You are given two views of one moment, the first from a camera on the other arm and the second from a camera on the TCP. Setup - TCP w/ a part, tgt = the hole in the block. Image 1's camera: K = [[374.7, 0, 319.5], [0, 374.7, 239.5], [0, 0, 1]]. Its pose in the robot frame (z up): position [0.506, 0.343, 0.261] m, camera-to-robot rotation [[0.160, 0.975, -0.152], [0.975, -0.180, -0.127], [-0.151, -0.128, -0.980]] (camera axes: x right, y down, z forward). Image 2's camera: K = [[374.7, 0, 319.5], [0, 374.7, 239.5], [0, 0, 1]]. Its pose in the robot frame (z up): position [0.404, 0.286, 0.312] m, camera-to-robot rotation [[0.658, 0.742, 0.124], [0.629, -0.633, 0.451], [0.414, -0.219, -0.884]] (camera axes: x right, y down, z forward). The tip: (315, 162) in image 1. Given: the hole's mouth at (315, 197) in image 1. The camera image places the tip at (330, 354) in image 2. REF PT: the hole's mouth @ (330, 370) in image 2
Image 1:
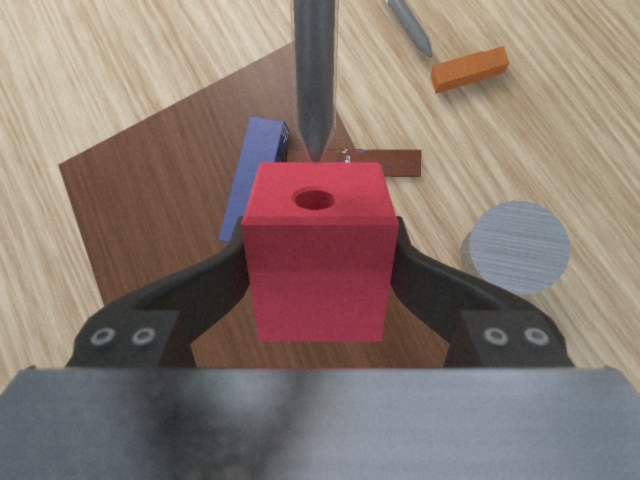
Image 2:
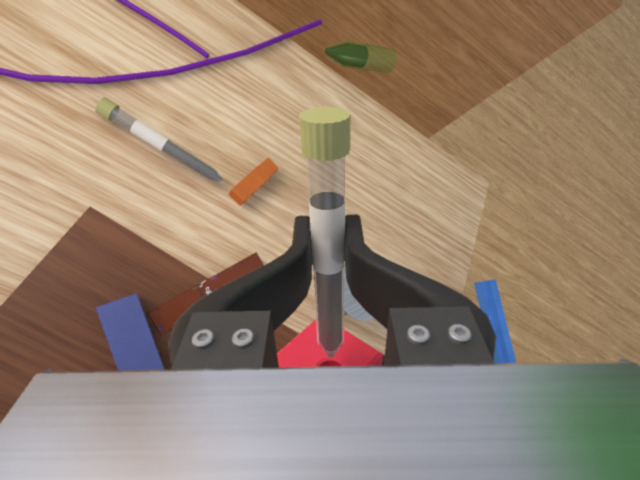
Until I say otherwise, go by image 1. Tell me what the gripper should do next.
It's lined up and straight, so slide it straight in.
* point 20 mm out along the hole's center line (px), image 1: (314, 136)
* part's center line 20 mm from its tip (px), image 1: (315, 93)
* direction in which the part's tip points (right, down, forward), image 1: [0.00, 0.80, 0.60]
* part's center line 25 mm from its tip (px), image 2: (329, 316)
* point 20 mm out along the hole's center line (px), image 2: (329, 343)
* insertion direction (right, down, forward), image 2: [0.03, 0.80, 0.59]
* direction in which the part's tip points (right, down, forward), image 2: [0.03, 0.80, 0.59]
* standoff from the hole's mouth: 12 mm
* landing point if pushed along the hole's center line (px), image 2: (331, 370)
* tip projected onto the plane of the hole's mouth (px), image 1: (315, 197)
